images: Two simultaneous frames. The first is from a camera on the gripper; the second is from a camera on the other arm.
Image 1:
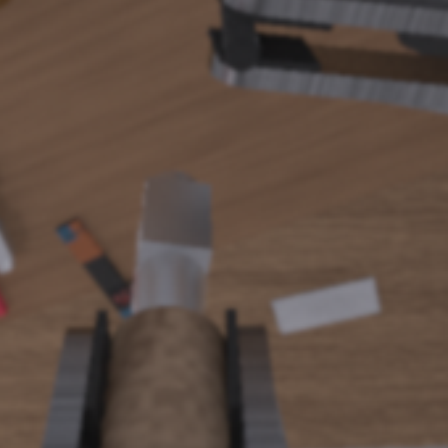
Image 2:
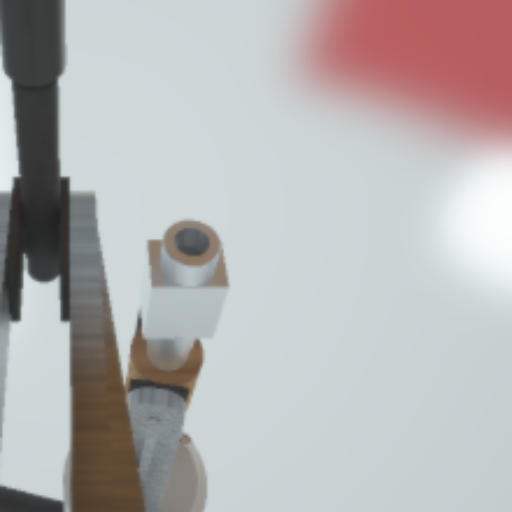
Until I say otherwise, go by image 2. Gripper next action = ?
Move the grasped cover 30.7 mm left and 13.0 mm toward the camera. Then push it straight on.
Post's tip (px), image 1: [242, 57]
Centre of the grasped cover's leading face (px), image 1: [173, 195]
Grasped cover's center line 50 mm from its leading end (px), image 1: [168, 347]
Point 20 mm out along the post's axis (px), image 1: [247, 102]
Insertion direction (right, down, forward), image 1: [0.01, -0.67, 0.75]
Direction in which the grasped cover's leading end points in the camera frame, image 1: [0.01, -0.67, 0.75]
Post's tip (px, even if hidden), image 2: [44, 272]
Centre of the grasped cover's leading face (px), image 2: [192, 241]
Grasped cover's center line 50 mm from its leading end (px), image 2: [167, 350]
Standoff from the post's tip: 1.7 mm
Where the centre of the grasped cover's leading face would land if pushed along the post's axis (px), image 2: [193, 237]
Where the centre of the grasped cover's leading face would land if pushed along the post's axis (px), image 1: [173, 191]
